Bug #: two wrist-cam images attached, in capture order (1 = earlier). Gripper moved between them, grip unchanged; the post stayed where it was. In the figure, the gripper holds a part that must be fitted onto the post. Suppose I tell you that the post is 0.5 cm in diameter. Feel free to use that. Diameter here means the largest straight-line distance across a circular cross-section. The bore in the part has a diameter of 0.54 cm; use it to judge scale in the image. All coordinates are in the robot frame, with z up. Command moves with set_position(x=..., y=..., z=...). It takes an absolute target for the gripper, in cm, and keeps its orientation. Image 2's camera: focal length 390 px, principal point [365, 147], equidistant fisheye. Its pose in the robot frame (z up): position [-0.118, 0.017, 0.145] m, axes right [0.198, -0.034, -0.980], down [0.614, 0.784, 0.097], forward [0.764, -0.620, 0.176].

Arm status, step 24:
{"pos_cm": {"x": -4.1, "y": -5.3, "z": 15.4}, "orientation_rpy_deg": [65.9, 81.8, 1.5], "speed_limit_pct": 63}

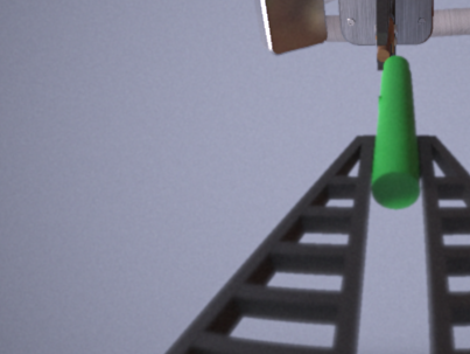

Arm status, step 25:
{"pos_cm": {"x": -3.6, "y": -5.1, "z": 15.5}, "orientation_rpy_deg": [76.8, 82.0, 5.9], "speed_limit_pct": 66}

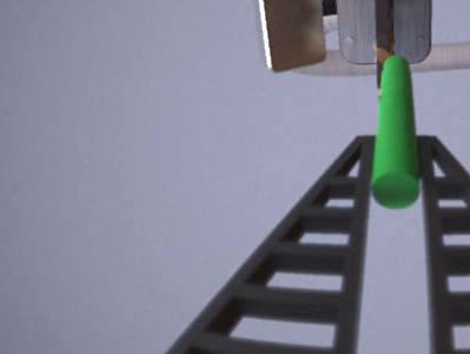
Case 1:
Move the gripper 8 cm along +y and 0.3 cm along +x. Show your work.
Now at {"x": -3.6, "y": -5.1, "z": 15.5}
Move by {"x": 0.3, "y": 8.0, "z": 0.0}
x: -3.6 + 0.3 = -3.3
y: -5.1 + 8.0 = 2.9
z: 15.5 + 0.0 = 15.5
Answer: set_position(x=-3.3, y=2.9, z=15.5)
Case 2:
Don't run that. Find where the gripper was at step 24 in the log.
{"x": -4.1, "y": -5.3, "z": 15.4}
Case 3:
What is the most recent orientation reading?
[76.8, 82.0, 5.9]
